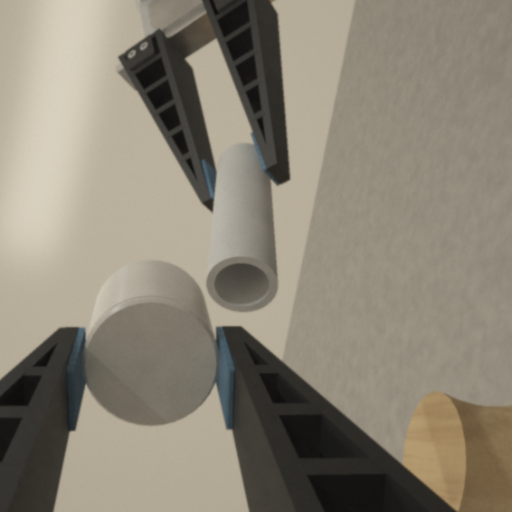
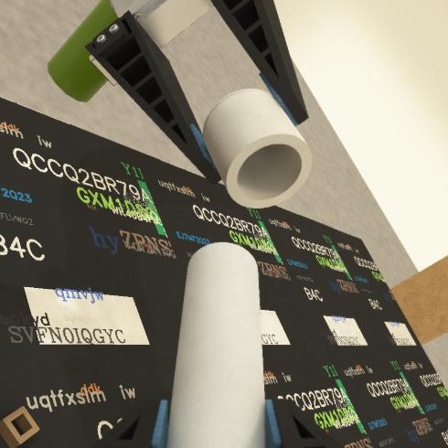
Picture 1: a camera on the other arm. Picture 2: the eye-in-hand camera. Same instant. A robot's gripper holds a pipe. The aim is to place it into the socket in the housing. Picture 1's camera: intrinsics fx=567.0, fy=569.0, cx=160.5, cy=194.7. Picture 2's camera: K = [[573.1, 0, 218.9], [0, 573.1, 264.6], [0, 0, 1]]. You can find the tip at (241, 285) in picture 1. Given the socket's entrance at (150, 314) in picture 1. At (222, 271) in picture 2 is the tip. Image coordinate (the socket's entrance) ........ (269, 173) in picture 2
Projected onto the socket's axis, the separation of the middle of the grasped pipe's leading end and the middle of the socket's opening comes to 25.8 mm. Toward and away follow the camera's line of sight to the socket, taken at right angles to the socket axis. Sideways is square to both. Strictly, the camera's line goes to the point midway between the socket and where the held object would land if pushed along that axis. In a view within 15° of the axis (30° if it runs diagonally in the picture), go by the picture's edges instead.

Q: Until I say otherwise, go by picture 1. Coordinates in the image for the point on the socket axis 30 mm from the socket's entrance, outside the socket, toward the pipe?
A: (150, 280)

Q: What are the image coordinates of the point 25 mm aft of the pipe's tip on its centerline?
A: (242, 241)

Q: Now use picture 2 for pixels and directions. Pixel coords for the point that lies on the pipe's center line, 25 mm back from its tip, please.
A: (221, 320)

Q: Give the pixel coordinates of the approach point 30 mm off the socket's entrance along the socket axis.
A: (302, 229)

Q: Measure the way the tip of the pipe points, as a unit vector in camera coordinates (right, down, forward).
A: [0.02, -0.57, 0.82]

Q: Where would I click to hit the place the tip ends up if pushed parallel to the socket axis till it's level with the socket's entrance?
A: (201, 221)

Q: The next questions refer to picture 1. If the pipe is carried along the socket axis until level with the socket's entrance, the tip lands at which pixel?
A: (256, 315)

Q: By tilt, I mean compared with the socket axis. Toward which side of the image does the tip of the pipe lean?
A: Left

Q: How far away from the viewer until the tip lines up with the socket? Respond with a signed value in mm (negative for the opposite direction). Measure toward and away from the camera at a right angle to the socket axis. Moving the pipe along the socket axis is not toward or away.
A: -7.6

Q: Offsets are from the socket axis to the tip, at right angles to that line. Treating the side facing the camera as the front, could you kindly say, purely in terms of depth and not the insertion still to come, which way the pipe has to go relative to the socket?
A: Toward the front

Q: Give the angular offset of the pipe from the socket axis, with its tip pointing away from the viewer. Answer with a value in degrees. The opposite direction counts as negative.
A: 18.2
